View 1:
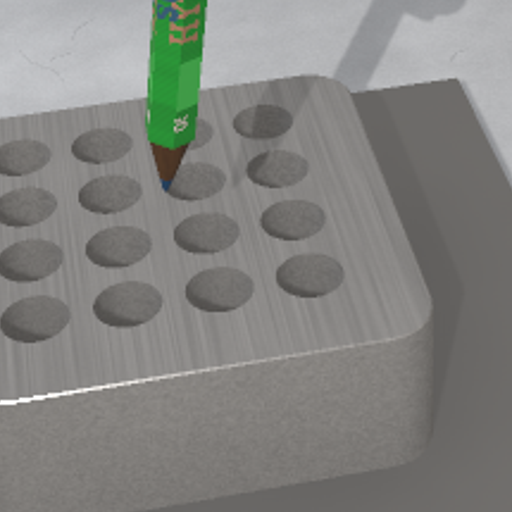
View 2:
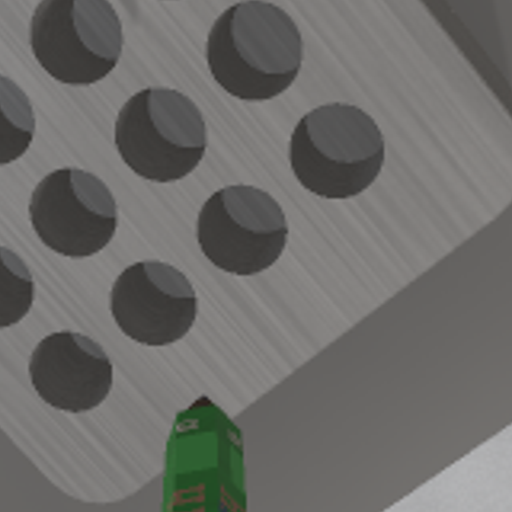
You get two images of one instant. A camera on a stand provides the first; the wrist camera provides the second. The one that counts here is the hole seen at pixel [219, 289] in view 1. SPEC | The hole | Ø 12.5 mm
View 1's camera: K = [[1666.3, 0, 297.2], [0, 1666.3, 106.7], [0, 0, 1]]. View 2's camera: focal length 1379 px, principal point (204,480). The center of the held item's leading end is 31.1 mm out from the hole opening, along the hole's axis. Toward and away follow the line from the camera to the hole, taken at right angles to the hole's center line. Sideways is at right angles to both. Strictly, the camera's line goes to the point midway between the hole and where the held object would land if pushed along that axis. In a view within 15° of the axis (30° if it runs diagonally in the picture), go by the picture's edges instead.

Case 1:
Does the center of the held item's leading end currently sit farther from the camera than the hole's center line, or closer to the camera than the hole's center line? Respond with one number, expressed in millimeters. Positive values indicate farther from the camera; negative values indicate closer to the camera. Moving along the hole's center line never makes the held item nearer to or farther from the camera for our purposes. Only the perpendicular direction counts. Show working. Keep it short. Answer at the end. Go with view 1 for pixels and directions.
View 1: leading end at (165,189), hole at (219,289)
View 2: leading end at (203,398), hole at (241,230)
Let g be the gap along the axis, d the offset away from view 1's camera, and s the offset to the right in view 1
s ≈ -7.5 mm
In view 1 it looks 17.2 mm out along the axis: 0.76 g + 0.65 d + 0.01 s = 17.2
In view 2 it looks 5.7 mm across the axis (right is positive): -0.9 d + 0.43 s = 5.7
Solving: g = 31.2 mm, d = -9.9 mm
Final answer: -9.9
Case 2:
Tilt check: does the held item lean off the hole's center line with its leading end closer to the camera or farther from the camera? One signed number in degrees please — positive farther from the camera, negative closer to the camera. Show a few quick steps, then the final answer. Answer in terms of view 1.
If it were straight, the held item would be seen about 53° from end-on
It's seen about 48° from end-on
Its back end leans 53 - 48 = 5° closer to the camera, so its leading end points farther from the camera
Final answer: 5
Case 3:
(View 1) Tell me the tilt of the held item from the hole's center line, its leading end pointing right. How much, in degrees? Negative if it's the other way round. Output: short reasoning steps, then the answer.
Leading end at (165,189)
30 mm back along its center line: (176,44)
If it were straight, that would be at (148,36)
The difference has a component of 27.1 px right
At about 6.47 px/mm, that's 27.1 / 6.47 = 4.2 mm
Its back end leans asin(4.2 / 30) = 8° that way, so its leading end points left
Final answer: -8
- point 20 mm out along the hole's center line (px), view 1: (211,202)
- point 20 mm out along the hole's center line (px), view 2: (218,272)
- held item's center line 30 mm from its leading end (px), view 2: (203,506)
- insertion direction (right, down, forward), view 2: [0.17, -0.42, 0.89]
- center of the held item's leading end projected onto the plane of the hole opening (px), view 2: (240,316)
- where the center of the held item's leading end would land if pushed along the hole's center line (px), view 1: (181,330)
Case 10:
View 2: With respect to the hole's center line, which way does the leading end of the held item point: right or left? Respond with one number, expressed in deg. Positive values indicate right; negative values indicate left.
-8
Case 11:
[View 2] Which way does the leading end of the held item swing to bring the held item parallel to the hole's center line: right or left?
right
